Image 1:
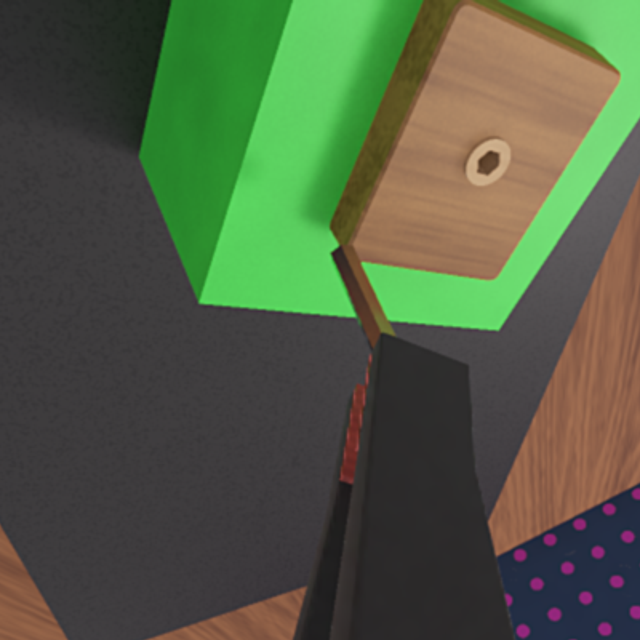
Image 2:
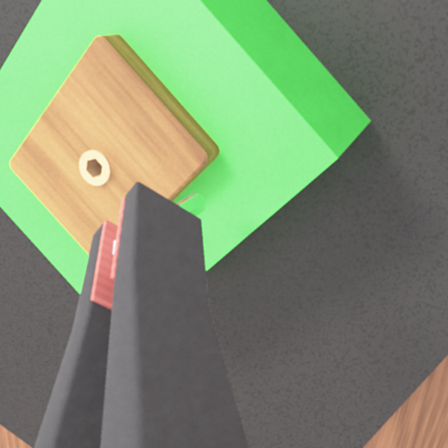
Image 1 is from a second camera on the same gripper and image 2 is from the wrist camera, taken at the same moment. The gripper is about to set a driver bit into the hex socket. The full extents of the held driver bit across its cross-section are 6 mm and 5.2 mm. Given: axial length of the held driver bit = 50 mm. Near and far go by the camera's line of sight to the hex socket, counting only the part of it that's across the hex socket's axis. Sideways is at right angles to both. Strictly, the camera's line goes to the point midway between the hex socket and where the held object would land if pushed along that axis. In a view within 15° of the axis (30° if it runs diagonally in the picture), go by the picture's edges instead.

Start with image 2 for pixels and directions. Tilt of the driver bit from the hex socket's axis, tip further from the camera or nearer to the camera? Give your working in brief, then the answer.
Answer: If it were straight, the driver bit would be seen about 29° from end-on
It's seen about 22° from end-on
Its rear end leans 29 - 22 = 7° nearer to the camera, so its tip points further from the camera
Final answer: further
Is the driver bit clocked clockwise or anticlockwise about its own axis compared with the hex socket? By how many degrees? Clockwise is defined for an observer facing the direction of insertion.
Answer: anticlockwise, 3°
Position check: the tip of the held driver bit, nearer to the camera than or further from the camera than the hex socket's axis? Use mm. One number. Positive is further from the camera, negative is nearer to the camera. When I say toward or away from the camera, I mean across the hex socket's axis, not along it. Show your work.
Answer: Image 2: tip at (197, 202), hex socket at (94, 168)
Image 1: tip at (341, 253), hex socket at (488, 163)
Let g be the gap along the axis, d the offset away from image 2's camera, and s the offset downward in image 2
s ≈ 23.9 mm
In image 2 it looks -22.9 mm out along the axis: 0.58 g + 0.81 d - 0.09 s = -22.9
In image 1 it looks -7.6 mm out along the axis: 0.71 g - 0.12 d - 0.7 s = -7.6
Solving: g = 7.6 mm, d = -31.1 mm
Final answer: -31.1
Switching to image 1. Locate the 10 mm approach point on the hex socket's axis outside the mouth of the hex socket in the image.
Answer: (509, 189)
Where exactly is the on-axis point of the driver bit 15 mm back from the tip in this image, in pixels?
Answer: (366, 305)
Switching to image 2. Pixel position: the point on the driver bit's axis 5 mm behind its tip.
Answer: (191, 206)
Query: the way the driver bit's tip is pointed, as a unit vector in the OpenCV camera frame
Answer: [0.35, -0.35, 0.87]
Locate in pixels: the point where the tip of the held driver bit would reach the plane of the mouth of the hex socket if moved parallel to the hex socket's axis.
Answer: (207, 195)
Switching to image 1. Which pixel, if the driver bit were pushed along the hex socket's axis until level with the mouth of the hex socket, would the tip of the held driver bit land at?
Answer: (328, 230)
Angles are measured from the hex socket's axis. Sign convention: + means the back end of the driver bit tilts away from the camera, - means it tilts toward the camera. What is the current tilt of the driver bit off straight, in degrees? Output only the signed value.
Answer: +4
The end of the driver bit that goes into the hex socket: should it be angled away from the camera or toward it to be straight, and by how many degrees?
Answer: Away from the camera, 4°
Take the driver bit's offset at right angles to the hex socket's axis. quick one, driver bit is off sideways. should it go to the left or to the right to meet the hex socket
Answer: to the right
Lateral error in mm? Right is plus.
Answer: -37.1 mm
